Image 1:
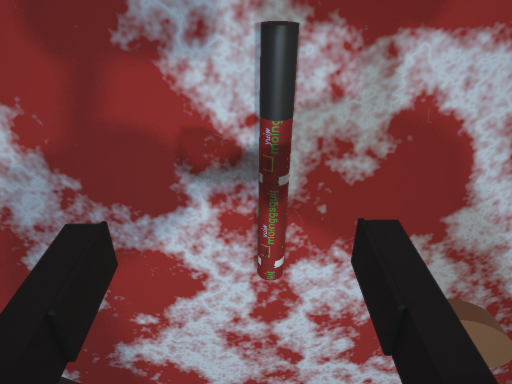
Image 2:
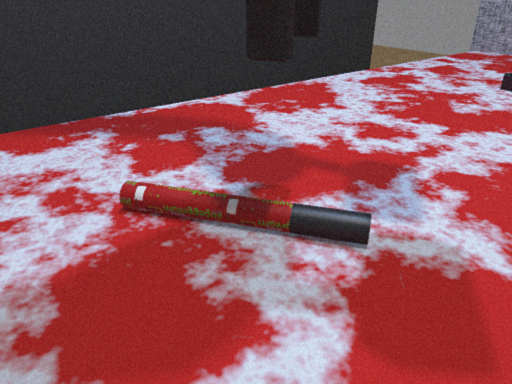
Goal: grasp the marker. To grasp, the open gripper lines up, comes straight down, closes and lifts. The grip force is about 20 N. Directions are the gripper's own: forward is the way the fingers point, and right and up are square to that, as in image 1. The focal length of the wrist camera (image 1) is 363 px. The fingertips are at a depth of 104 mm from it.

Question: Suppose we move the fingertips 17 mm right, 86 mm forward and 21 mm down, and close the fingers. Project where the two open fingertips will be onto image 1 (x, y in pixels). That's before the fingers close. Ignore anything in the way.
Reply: [206, 169] and [339, 168]

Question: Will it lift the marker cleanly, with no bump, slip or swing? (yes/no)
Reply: yes
